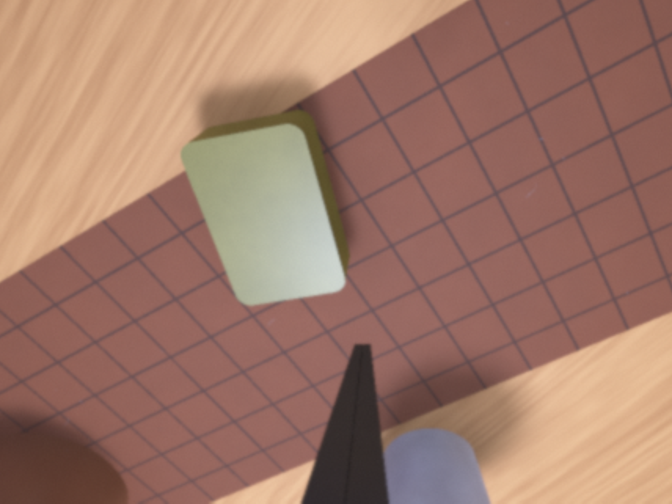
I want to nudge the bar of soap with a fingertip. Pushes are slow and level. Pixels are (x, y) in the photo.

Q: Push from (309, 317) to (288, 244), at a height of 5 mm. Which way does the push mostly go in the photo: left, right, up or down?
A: up

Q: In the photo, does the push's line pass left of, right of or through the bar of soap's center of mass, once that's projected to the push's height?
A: Through it

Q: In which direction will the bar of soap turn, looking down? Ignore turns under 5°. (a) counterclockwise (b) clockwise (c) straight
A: c
